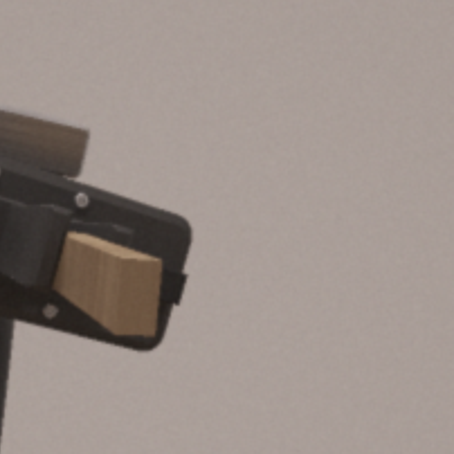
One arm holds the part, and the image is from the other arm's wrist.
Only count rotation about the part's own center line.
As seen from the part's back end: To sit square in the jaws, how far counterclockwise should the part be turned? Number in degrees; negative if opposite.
+12.3
